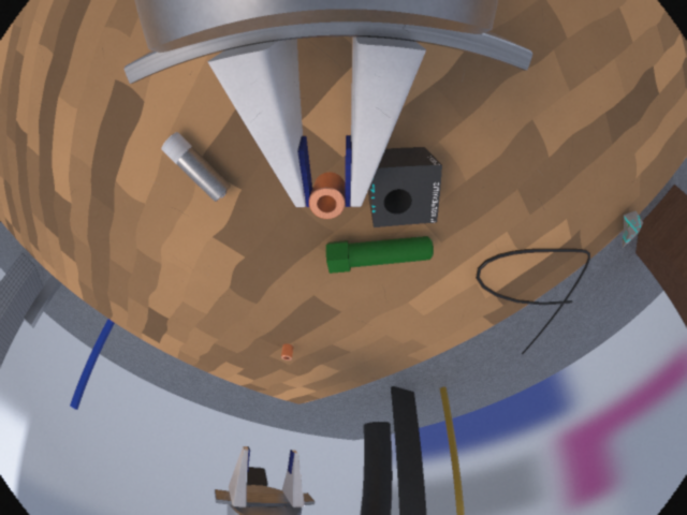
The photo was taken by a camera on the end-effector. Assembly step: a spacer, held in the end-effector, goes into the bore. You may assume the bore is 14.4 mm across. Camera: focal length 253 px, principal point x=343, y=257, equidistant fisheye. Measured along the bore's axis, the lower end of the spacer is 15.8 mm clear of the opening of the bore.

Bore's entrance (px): x=397, y=201
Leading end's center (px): x=329, y=186
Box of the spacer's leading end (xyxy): [314, 172, 345, 200]
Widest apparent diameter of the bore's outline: 29 px
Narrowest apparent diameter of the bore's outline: 25 px
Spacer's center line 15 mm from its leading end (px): x=326, y=203
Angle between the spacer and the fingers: 71°
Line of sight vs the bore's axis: 31°
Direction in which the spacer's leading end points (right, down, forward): [0.02, -0.64, 0.77]
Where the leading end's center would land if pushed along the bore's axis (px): x=331, y=172

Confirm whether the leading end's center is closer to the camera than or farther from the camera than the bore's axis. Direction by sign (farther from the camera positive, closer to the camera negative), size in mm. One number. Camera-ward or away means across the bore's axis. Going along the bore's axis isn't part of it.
-21.7

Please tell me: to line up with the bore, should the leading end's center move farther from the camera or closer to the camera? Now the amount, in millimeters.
Farther, 21.7 mm

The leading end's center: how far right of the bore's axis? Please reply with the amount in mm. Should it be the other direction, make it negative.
-28.8
